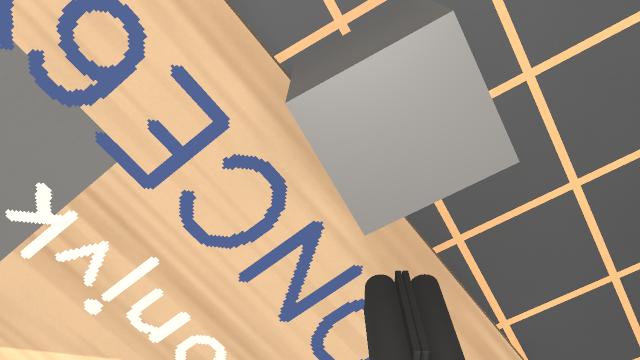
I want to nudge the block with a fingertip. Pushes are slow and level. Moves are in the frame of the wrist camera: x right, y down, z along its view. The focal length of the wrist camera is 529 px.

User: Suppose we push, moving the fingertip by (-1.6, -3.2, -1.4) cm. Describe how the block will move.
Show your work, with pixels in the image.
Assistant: The push goes from (399, 295) to (329, 146).
In the image, it goes mostly up.
The center of mass is at (392, 105). Projected to the push's height, it's at (390, 100).
The push's line passes left of the center of mass.
Pushing up, left of the center of mass, turns it clockwise.
Answer: It slides, and turns clockwise by about 35° (seen from above).

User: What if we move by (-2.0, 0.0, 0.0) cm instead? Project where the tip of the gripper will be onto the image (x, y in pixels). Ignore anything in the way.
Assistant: (310, 295)
